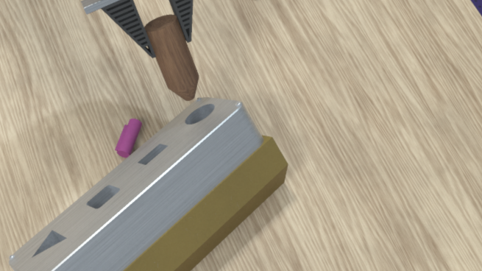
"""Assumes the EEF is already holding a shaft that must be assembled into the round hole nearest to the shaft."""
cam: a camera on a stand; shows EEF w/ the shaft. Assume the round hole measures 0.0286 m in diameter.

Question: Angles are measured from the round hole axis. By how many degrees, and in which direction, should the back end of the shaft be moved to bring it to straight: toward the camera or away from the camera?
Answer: 7°, away from the camera

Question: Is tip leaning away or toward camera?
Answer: away

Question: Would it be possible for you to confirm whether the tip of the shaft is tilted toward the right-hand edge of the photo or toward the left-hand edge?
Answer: It is tilted toward the left-hand edge.

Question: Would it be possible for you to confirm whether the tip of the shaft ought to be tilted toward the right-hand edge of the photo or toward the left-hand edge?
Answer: It ought to be tilted toward the right-hand edge.

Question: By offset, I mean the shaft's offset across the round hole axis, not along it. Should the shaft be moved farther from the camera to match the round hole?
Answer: No
